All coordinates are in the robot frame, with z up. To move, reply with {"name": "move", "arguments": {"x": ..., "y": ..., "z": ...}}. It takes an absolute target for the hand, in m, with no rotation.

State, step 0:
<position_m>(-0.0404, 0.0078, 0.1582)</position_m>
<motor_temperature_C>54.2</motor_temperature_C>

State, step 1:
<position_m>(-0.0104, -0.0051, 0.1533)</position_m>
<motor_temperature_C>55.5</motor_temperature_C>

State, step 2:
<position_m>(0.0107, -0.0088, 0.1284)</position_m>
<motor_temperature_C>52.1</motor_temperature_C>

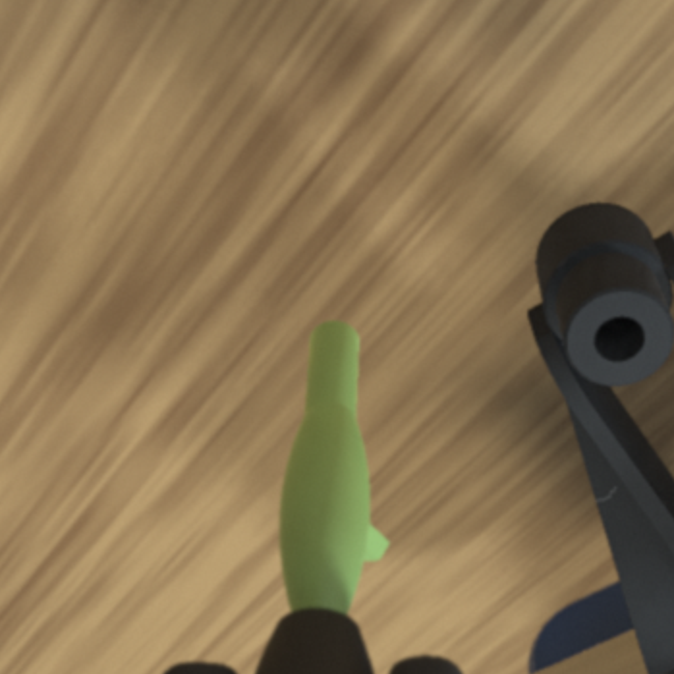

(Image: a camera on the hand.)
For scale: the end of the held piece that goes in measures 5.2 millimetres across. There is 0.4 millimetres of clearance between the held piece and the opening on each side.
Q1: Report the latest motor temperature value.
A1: 52.1 C

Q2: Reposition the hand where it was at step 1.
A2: {"name": "move", "arguments": {"x": -0.0104, "y": -0.0051, "z": 0.1533}}

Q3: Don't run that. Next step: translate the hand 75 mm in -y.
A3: {"name": "move", "arguments": {"x": 0.0107, "y": -0.0838, "z": 0.1284}}
